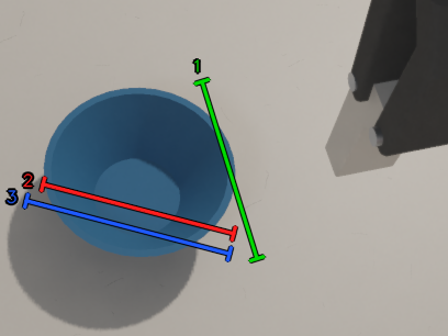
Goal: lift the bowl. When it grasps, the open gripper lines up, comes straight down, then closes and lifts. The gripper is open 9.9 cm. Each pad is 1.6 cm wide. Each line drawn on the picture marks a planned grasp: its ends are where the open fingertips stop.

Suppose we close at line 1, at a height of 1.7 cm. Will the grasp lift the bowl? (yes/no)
no
